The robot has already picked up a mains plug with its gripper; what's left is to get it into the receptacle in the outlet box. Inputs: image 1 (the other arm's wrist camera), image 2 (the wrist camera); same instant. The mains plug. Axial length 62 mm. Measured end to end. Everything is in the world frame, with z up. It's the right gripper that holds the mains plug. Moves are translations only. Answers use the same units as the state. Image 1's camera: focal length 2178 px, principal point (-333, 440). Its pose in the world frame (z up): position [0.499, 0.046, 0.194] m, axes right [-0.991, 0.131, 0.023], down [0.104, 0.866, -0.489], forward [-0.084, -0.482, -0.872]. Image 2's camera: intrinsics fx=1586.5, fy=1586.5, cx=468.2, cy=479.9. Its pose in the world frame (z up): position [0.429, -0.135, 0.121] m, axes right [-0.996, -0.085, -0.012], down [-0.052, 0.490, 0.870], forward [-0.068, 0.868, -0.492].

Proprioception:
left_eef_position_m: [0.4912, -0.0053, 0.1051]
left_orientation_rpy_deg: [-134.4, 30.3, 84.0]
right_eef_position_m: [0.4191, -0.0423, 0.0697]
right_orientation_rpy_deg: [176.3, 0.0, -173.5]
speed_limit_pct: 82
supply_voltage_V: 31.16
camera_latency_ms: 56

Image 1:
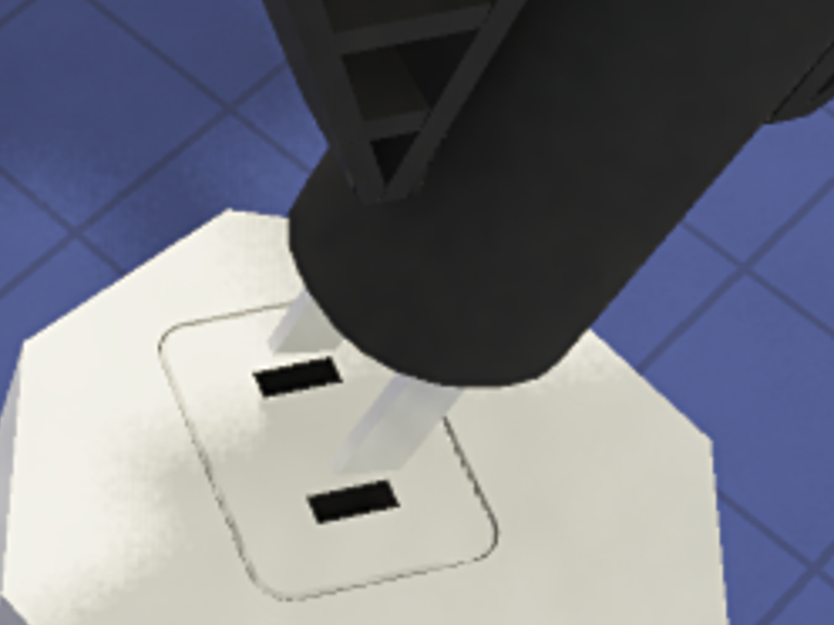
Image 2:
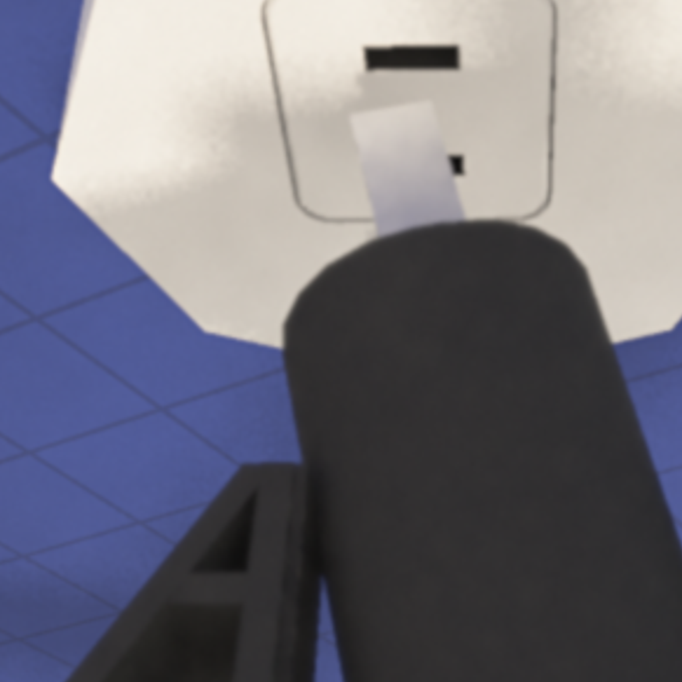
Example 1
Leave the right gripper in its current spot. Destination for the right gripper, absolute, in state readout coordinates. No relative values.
[0.4191, -0.0423, 0.0697]

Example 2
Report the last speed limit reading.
82%
